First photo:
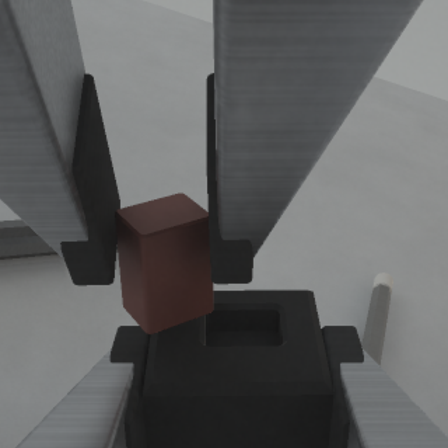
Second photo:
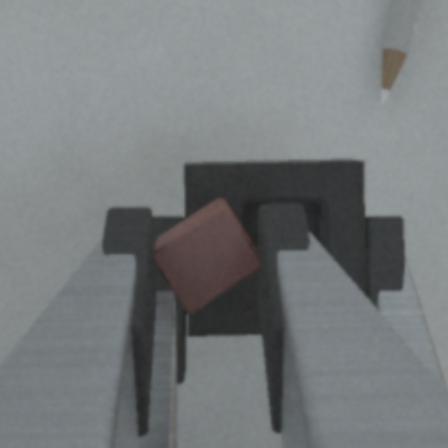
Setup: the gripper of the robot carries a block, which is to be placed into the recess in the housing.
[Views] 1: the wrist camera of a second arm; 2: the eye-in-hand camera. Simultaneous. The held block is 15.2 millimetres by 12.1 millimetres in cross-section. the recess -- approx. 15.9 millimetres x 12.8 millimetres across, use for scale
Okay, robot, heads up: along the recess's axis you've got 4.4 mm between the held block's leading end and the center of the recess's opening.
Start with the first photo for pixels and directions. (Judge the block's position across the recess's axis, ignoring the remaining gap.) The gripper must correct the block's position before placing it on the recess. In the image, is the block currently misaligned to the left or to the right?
To the left

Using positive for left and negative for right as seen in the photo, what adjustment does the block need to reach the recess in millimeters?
-15.3 mm
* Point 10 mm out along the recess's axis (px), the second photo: (288, 241)
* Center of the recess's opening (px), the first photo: (243, 323)
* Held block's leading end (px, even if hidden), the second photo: (205, 244)
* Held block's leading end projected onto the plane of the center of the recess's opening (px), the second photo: (205, 241)
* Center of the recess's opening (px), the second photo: (283, 235)
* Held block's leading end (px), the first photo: (168, 309)
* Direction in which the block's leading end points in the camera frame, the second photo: [-0.02, 0.00, 1.00]
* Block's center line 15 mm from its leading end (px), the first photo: (165, 245)

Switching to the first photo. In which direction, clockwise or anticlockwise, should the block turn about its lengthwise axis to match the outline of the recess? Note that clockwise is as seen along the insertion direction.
Clockwise

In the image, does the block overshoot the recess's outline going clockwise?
No.

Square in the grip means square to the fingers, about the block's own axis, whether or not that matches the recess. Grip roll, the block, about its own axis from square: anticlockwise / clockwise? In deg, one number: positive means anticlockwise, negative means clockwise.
32
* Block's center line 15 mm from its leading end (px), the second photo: (206, 254)
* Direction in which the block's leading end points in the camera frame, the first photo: [-0.01, 0.83, 0.56]
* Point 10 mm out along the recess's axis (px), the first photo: (243, 283)
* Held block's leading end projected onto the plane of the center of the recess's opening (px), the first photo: (169, 327)

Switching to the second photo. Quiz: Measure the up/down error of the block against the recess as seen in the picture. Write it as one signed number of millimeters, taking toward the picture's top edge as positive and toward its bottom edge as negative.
-1.1 mm

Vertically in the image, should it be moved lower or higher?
Higher
